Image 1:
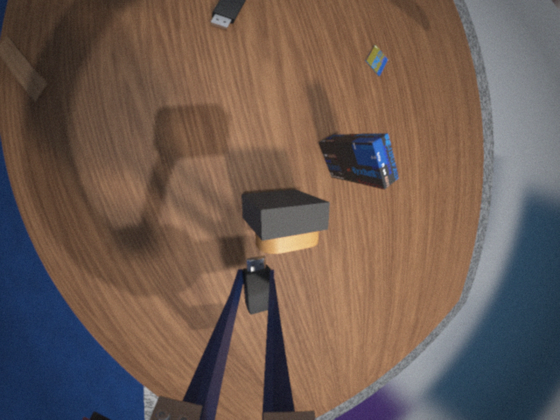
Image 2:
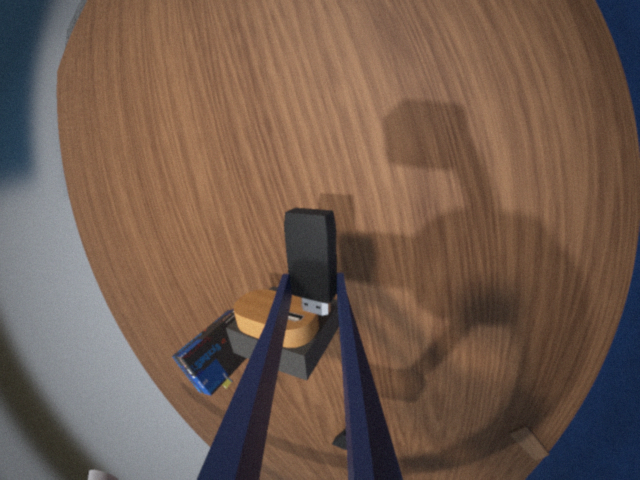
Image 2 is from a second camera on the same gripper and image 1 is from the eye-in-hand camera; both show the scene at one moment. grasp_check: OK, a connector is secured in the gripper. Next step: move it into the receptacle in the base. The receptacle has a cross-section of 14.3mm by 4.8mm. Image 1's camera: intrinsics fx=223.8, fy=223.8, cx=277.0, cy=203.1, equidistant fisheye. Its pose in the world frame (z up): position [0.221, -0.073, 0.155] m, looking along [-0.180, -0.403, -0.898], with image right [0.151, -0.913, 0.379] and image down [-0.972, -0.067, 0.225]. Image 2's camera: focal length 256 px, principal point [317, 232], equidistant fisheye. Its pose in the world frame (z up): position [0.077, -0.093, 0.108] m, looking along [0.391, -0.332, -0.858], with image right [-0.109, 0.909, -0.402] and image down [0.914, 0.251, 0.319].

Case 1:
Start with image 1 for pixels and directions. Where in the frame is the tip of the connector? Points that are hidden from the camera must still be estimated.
[256, 258]

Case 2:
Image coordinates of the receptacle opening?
[275, 246]

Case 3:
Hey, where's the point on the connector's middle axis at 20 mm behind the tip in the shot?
[257, 281]

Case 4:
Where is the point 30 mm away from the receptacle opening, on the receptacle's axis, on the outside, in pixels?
[275, 281]

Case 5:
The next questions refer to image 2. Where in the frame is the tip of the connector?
[314, 310]

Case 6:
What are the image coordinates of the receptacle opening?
[288, 315]

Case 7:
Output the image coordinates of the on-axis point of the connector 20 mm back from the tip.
[312, 273]

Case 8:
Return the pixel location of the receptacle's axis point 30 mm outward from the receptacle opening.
[282, 261]

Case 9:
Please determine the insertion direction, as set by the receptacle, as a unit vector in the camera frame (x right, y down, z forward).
[0.04, 0.94, 0.33]

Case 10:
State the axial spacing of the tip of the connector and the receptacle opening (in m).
0.0066

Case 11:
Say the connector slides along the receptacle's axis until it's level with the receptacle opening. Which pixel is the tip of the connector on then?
[315, 321]

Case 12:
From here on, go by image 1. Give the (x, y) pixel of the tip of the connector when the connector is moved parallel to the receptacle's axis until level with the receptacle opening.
[255, 249]

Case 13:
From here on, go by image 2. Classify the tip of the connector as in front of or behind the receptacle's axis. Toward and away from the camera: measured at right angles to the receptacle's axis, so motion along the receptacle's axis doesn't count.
In front

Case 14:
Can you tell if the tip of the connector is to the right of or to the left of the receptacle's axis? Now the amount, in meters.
0.0127 m right

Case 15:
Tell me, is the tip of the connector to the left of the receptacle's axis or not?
No
